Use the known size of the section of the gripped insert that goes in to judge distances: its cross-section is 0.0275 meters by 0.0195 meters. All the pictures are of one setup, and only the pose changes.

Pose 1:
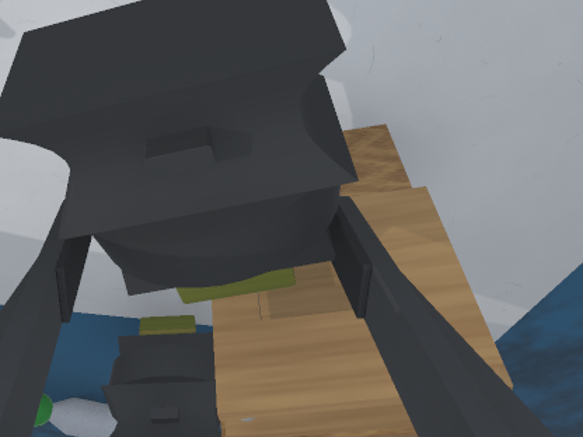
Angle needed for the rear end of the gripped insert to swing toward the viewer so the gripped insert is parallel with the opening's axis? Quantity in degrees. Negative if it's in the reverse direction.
+0.2
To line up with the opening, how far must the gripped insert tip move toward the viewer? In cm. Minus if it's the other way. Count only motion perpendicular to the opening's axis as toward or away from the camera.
+0.20
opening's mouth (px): (313, 278)

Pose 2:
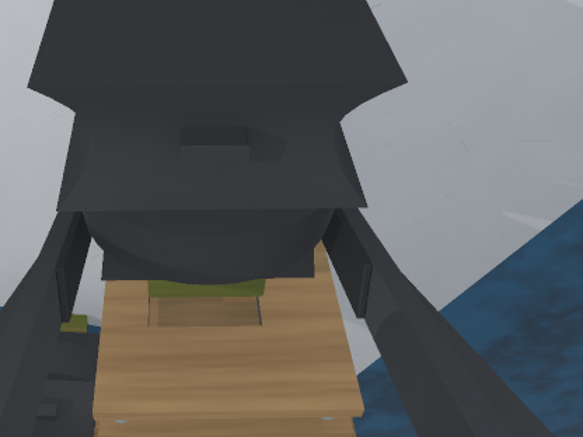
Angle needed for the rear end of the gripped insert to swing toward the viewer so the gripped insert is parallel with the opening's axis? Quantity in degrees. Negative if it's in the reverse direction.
0.0
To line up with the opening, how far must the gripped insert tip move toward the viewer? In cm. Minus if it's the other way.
0.00
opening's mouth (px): (203, 291)

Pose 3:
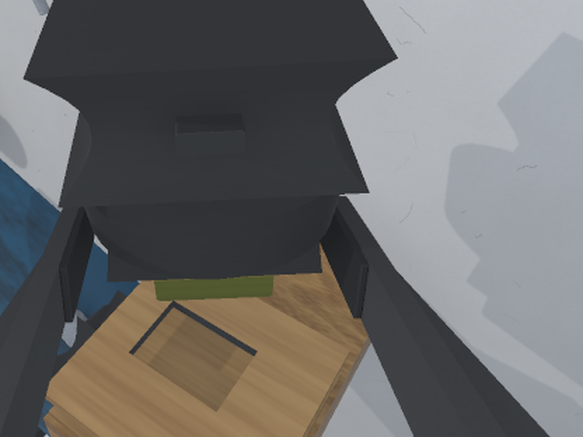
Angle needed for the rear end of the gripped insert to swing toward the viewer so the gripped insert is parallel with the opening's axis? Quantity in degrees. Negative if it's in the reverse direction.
+3.3
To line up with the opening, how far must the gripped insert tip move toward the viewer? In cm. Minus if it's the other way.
+0.72
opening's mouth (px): (193, 351)

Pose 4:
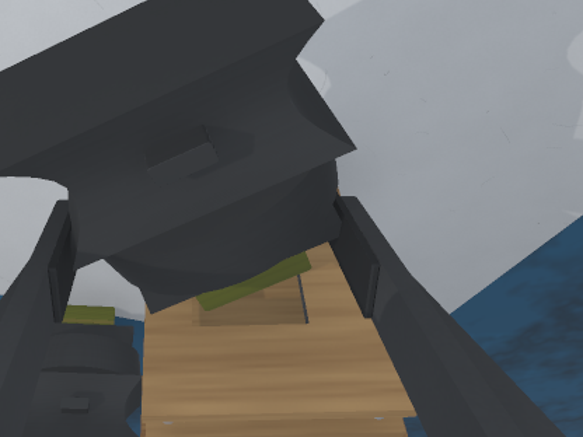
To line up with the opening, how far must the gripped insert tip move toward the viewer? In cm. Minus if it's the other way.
+0.20
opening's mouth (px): (246, 289)

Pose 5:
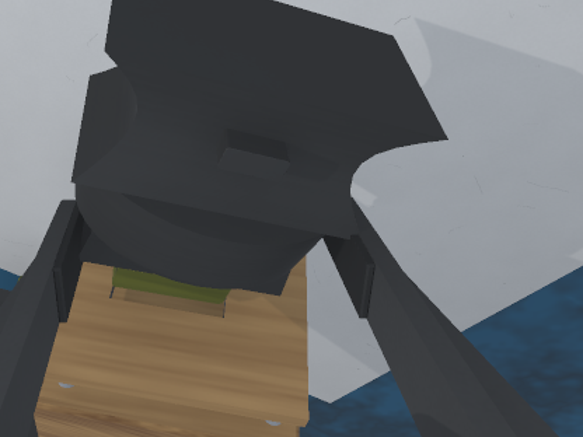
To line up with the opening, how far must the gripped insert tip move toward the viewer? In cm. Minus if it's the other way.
-0.17
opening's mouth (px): (172, 274)

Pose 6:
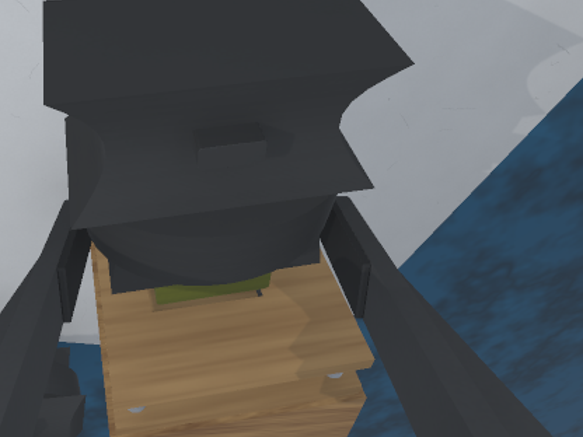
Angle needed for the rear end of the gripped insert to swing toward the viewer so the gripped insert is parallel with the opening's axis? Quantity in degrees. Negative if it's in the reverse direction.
-2.2
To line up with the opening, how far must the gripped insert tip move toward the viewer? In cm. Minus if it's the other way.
-0.38
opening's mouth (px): (199, 271)

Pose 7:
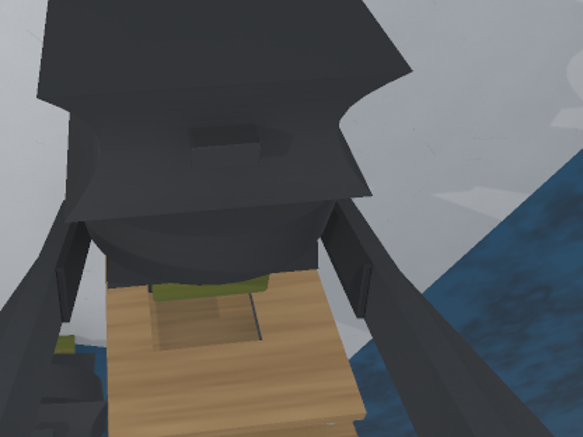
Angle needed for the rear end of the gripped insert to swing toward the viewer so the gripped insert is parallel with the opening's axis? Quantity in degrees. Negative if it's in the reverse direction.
0.0
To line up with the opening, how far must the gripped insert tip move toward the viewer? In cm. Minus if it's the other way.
+0.07
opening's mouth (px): (202, 311)

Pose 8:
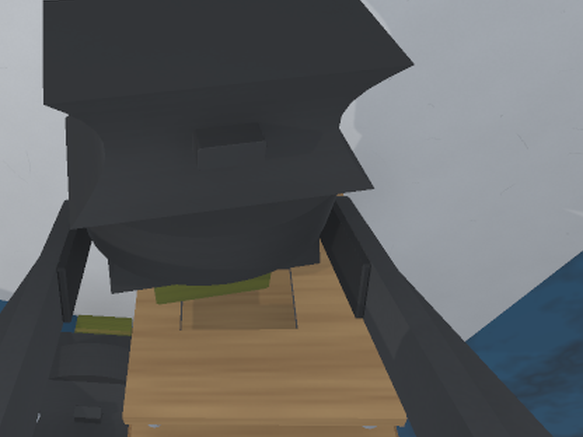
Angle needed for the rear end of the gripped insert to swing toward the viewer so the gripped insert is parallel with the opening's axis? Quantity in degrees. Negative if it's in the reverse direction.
-0.5
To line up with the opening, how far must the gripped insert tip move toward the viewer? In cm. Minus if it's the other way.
+0.27
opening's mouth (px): (237, 294)
